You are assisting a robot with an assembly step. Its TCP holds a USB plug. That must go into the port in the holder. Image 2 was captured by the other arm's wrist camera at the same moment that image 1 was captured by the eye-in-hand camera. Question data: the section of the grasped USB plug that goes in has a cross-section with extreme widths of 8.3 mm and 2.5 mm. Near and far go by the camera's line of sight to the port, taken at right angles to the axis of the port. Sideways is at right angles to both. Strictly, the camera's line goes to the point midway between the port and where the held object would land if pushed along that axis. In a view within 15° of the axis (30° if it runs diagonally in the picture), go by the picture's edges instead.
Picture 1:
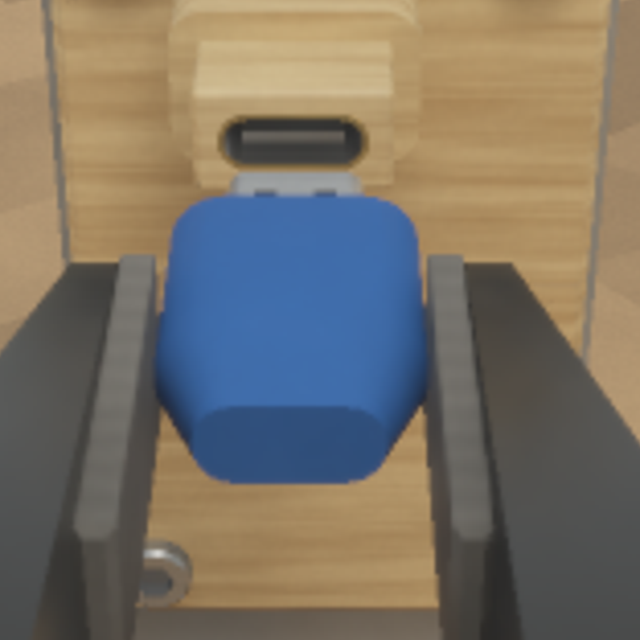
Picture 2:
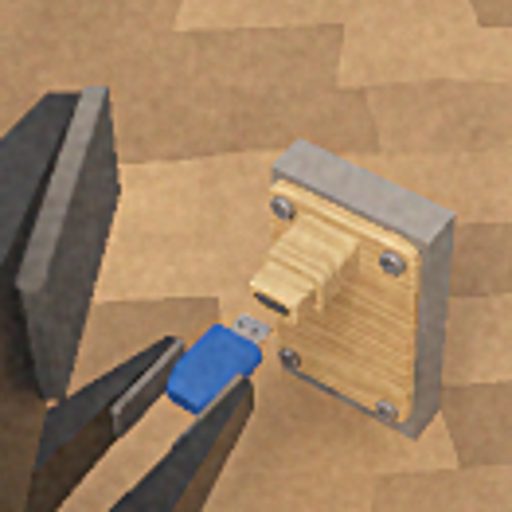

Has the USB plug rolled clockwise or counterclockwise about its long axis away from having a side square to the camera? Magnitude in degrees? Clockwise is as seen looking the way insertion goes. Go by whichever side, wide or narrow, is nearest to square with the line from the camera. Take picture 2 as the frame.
Hard to tell from this view: probably between 2° counterclockwise and 52° counterclockwise. A closer look or another angle would help.

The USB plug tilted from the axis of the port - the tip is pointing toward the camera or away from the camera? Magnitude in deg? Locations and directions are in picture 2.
0°
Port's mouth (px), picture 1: (293, 142)
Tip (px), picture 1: (296, 187)
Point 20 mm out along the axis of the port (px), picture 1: (288, 304)
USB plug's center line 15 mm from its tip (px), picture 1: (292, 316)
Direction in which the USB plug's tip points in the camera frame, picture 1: [0.00, -0.53, 0.85]
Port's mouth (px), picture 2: (272, 304)
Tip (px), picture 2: (256, 322)
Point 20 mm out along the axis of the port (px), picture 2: (219, 361)
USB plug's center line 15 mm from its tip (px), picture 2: (216, 365)
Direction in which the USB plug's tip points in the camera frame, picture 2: [0.54, -0.57, 0.62]
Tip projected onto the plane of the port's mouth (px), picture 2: (273, 304)
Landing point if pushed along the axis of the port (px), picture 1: (297, 142)

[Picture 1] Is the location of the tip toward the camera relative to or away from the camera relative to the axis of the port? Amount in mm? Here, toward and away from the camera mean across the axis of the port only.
0 mm
